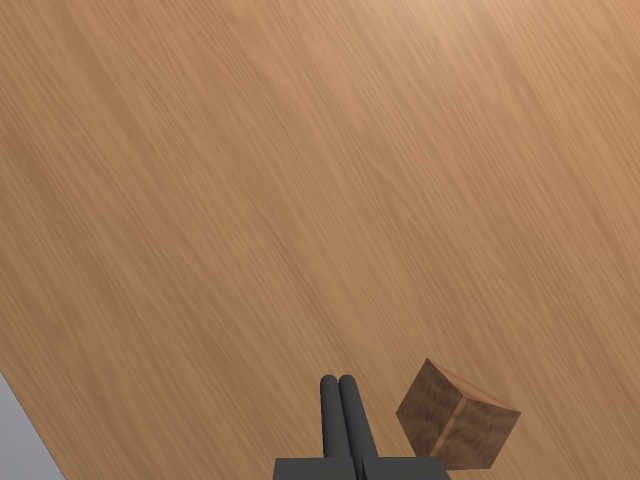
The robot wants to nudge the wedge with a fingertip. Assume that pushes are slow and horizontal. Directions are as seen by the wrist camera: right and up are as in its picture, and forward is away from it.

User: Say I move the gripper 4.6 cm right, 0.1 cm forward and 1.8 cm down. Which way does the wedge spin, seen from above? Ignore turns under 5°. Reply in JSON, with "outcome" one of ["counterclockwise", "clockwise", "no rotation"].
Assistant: {"outcome": "no rotation"}
